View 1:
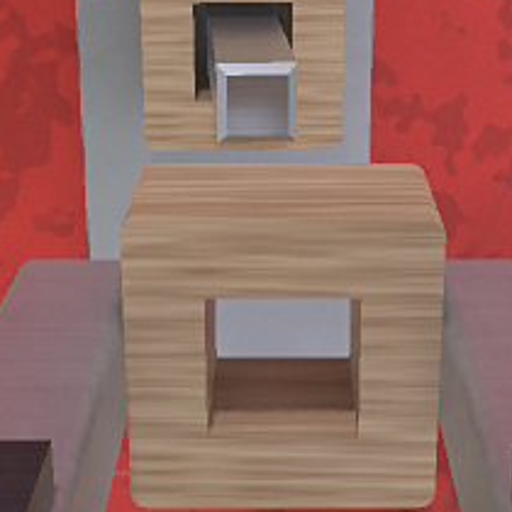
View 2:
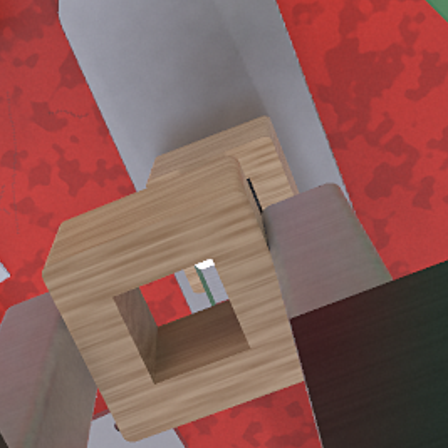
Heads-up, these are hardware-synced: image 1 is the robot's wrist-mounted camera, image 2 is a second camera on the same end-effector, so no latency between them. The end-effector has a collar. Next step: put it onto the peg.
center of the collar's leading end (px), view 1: x=282, y=295
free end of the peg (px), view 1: x=257, y=105
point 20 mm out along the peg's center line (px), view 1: x=267, y=142
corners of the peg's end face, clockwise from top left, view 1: x=226, y=75, x=288, y=74, x=288, y=134, x=227, y=135
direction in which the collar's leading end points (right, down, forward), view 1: [0.00, -0.33, 0.94]
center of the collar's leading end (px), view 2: x=182, y=271
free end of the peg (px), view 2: x=226, y=279
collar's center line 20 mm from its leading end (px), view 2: x=182, y=320
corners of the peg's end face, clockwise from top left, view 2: x=200, y=269, x=238, y=256, x=252, y=290, x=215, y=303
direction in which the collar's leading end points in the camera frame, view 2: [0.00, -0.33, 0.94]
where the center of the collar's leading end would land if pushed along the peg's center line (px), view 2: x=192, y=213
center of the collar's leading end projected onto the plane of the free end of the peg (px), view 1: x=266, y=218

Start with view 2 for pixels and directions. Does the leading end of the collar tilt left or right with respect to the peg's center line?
left

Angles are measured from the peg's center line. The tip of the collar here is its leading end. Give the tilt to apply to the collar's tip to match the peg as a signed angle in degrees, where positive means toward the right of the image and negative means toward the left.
+4°

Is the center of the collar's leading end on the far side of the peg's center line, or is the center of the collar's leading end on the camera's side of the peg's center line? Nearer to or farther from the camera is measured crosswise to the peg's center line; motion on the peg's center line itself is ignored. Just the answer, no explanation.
camera's side

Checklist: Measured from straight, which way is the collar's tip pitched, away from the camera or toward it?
The tip is pitched 2° away from the camera.

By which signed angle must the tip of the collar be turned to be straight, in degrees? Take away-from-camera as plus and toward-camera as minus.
-2°
